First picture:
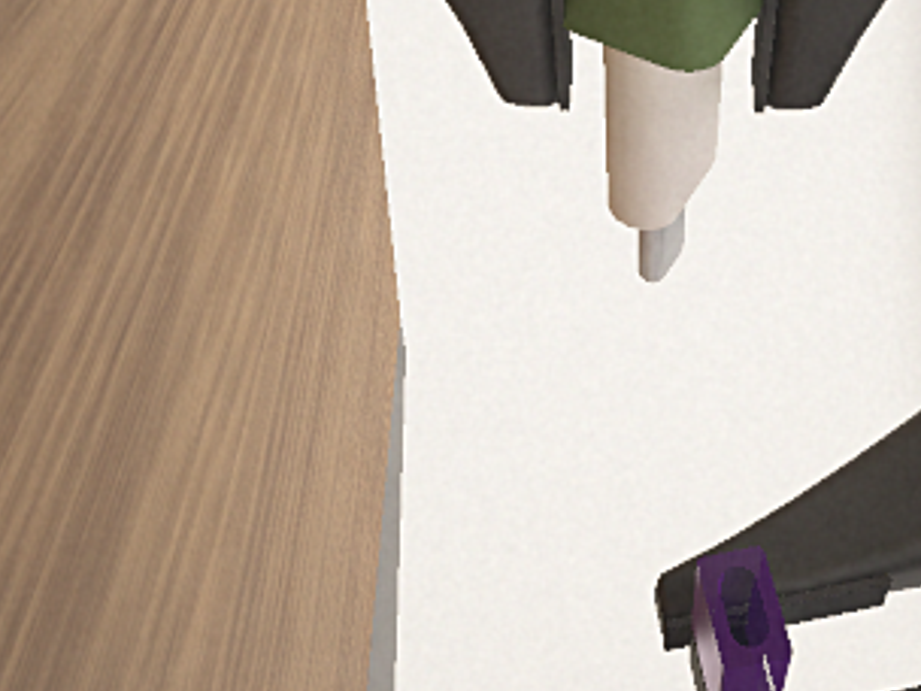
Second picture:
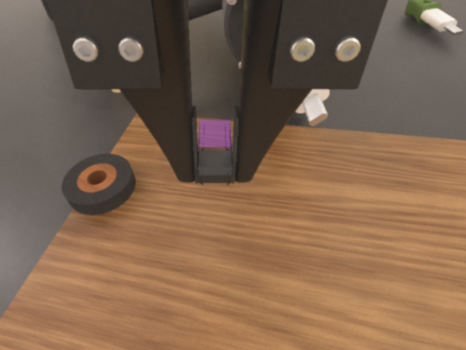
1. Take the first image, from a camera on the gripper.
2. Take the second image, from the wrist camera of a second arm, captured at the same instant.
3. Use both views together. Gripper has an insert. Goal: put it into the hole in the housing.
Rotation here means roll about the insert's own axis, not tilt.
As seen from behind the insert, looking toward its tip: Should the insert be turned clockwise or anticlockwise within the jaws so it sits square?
Anticlockwise
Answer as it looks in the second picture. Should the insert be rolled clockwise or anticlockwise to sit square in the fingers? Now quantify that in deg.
28° clockwise
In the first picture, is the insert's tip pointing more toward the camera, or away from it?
Away
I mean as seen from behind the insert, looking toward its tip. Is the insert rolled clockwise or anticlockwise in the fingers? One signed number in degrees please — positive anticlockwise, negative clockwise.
-28
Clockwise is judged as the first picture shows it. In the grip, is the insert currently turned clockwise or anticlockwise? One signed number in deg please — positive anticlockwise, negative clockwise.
-28
